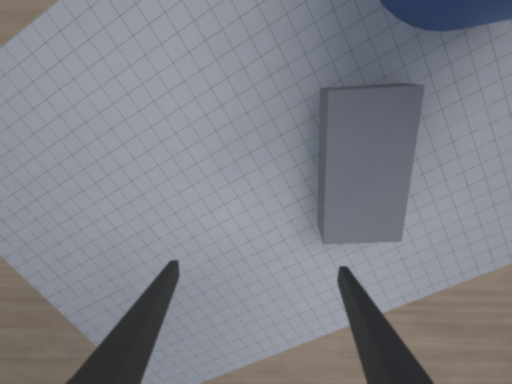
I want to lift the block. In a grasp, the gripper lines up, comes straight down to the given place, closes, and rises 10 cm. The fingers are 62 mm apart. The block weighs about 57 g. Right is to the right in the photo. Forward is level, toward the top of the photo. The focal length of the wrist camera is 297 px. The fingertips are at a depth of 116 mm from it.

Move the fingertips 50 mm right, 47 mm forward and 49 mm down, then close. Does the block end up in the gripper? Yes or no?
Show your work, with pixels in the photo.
Open fingertips: (300, 124) and (430, 127)
Their height above the table: 11 mm
Way in: clear.
The fingers overlap it by 10 mm from their tips.
Width at the pads: 40 mm
Once gripped, the pads press on it about 5° from head-on.
Weight: about 57 g
Center of mass: (362, 167), 21 mm horizontally from the middle of where it's gripped
The pads can hold that.
Answer: Yes

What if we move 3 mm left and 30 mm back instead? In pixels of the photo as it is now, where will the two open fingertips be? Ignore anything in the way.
(178, 325) and (322, 331)

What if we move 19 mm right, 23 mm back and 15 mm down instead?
(233, 289) and (368, 294)

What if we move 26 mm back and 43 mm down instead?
(204, 258) and (315, 262)
